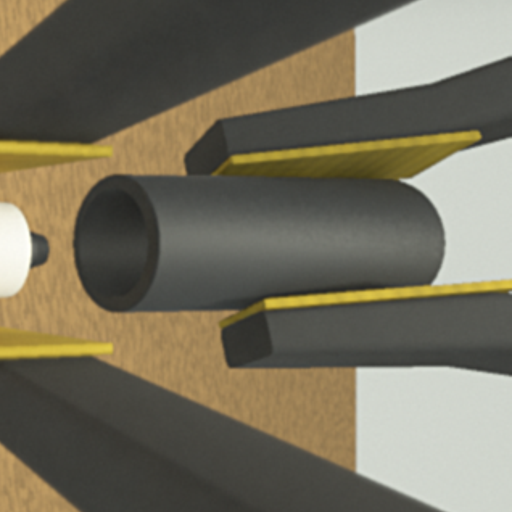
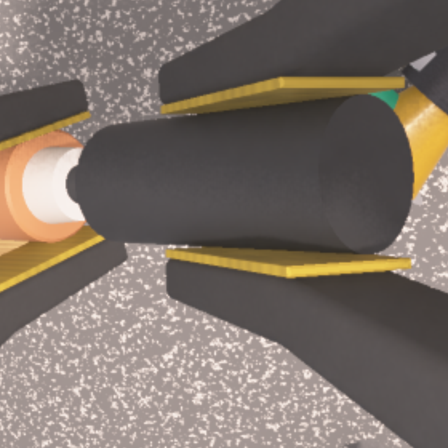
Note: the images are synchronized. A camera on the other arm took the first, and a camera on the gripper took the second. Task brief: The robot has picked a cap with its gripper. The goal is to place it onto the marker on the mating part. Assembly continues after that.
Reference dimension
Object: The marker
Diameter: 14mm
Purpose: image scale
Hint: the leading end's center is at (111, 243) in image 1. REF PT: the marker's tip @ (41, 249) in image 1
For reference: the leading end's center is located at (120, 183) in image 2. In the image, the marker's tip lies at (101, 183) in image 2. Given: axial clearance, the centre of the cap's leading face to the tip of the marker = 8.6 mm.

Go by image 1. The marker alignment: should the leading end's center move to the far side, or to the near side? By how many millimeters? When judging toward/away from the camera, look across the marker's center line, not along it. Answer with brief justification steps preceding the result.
Image 1: leading end at (111, 243), marker at (41, 249)
Image 2: leading end at (120, 183), marker at (101, 183)
Let g be the gap along the axis, d the offset away from image 1's camera, and s the offset downward in image 1
s ≈ -0.9 mm
In image 1 it looks 8.9 mm out along the axis: 0.86 g - 0.51 d = 8.9
In image 2 it looks 3.1 mm out along the axis: 0.64 g + 0.74 d + 0.22 s = 3.1
Solving: g = 8.6 mm, d = -3.0 mm
So: 3.0 mm to the far side

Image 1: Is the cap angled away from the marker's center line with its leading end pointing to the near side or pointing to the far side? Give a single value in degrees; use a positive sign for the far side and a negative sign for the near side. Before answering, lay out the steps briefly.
Leading end at (111, 243)
30 mm back along its center line: (300, 243)
If it were straight, that would be at (300, 243)
The difference has a component of 0.1 px to the near side
At about 5.9 px/mm, that's 0.1 / 5.9 = 0.0 mm
Its tail end leans asin(0.0 / 30) = 0° that way
So: 0

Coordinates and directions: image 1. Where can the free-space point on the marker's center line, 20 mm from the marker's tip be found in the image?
(170, 249)

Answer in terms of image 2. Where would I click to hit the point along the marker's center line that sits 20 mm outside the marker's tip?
(187, 180)

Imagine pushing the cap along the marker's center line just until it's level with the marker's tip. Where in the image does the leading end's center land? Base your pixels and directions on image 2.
(86, 184)

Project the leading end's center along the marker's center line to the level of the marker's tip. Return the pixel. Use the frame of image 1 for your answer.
(53, 243)
